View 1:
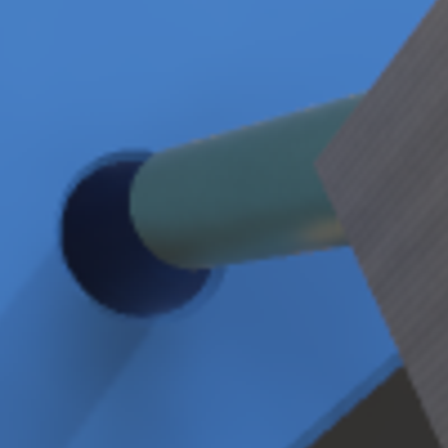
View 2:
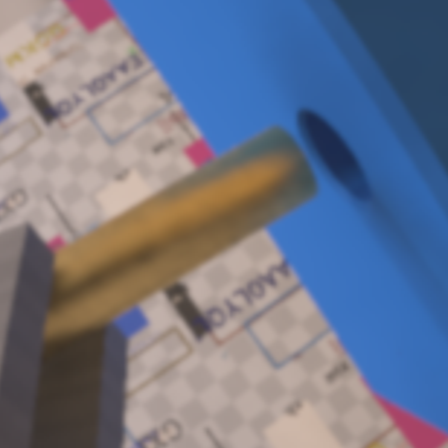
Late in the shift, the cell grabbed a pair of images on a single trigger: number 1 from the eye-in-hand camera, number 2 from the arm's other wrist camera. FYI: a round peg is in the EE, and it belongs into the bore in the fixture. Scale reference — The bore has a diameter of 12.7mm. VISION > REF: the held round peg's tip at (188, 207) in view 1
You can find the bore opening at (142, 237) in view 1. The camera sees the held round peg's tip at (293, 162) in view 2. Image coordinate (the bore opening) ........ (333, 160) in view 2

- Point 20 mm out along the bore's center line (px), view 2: (192, 258)
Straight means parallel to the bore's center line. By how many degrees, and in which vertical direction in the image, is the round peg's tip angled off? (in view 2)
4° down
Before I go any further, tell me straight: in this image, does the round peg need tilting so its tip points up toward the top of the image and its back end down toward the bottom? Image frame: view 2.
Yes
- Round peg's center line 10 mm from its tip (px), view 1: (274, 188)
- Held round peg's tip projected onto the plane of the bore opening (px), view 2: (320, 143)
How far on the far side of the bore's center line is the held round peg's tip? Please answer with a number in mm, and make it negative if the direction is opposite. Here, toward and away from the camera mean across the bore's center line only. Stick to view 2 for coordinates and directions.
0.2
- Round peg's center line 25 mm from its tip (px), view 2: (104, 273)
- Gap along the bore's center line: 4.1 mm
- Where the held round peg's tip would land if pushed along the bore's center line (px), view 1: (161, 215)
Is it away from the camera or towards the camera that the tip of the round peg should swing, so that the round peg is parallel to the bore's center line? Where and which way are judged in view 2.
Towards
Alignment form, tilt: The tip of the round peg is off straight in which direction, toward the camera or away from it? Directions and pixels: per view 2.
The tip is off straight by 4° away from the camera.
